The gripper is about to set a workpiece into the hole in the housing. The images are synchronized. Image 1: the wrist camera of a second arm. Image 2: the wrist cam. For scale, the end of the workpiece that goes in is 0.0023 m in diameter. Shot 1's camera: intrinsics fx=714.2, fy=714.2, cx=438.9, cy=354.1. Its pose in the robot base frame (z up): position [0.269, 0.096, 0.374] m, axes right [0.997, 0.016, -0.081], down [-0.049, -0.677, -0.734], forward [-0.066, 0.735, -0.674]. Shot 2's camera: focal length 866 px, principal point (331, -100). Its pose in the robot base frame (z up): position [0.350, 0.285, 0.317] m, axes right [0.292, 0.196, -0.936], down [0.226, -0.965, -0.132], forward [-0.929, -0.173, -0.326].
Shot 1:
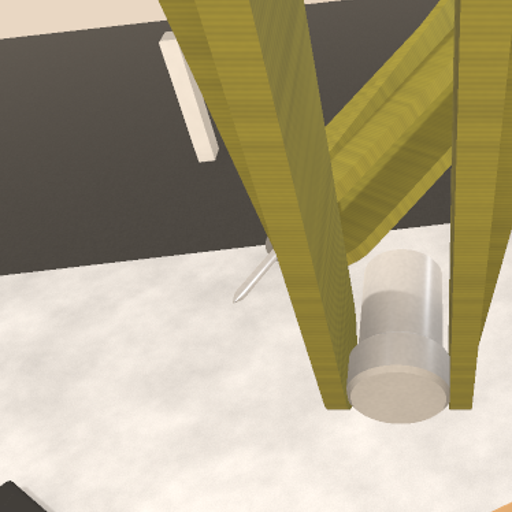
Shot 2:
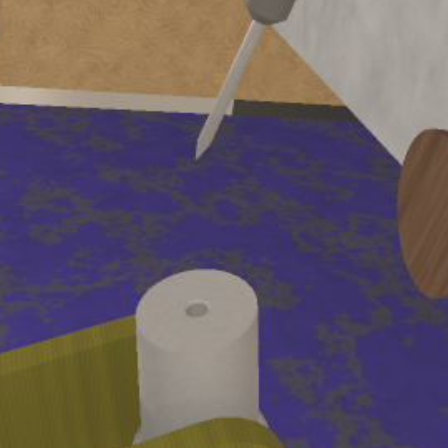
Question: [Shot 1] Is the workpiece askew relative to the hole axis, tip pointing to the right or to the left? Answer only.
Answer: Left
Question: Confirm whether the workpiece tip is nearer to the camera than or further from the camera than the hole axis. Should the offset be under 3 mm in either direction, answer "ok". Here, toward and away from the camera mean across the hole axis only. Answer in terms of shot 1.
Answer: Further
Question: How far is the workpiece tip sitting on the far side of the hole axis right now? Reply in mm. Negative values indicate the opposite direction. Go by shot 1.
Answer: 16.0
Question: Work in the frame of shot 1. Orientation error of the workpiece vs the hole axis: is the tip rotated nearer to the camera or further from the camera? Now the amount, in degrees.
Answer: Nearer, 20 deg
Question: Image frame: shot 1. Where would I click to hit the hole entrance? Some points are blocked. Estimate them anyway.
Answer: (403, 276)
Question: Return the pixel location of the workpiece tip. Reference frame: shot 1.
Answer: (233, 302)
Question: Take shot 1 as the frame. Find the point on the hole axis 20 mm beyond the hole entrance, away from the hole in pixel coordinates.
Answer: (406, 208)
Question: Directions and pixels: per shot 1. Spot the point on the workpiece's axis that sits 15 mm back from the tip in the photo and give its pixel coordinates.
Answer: (259, 272)
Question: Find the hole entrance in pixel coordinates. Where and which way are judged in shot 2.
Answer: (197, 308)
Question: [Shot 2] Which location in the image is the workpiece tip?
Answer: (196, 158)
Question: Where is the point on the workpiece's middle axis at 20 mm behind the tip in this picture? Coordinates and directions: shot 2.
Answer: (242, 59)
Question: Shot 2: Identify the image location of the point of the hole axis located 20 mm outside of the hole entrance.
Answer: (193, 168)
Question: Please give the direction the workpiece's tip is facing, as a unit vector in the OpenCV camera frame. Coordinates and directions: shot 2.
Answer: [-0.41, 0.89, 0.21]
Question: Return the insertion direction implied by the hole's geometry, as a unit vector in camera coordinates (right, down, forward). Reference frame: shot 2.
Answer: [-0.01, 0.97, 0.23]
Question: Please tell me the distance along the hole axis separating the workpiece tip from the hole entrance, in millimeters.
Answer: 0.2 mm
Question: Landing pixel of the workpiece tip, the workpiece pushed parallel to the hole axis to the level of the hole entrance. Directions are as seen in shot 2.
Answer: (196, 160)
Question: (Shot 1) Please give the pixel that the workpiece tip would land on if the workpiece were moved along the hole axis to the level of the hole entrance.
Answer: (233, 303)
